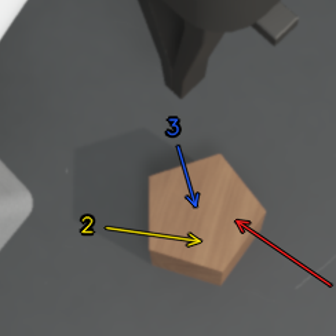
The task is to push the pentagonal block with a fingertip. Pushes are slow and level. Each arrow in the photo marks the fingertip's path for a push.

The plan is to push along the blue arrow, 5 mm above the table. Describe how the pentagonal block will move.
It slides along with almost no turn.
